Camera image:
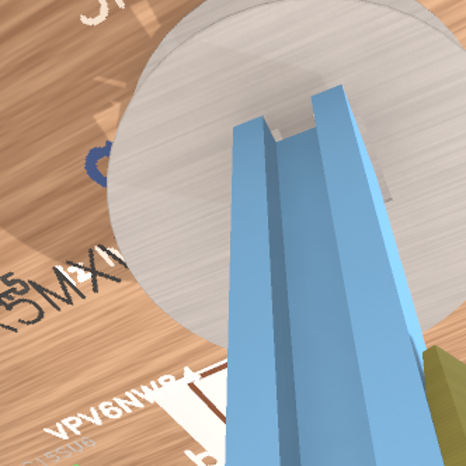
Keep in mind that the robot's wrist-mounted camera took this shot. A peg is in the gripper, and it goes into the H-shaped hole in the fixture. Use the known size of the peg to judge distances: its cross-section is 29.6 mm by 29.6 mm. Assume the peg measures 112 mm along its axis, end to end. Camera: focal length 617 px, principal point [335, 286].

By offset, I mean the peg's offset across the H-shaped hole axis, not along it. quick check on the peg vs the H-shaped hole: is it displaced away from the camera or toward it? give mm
toward the camera, 7 mm
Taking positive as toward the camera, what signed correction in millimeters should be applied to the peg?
-7 mm
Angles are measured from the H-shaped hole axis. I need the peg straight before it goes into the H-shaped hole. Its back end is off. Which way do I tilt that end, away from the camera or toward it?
Toward the camera.
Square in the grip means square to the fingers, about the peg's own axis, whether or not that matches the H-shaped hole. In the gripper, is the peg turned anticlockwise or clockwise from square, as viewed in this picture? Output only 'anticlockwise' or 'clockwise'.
clockwise
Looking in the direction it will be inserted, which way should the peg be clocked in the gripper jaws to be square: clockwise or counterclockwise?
Counterclockwise
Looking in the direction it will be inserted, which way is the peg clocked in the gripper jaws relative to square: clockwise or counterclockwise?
Clockwise
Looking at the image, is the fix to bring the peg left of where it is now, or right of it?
The fix is to bring it right.
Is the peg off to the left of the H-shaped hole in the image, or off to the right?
It's off to the left.
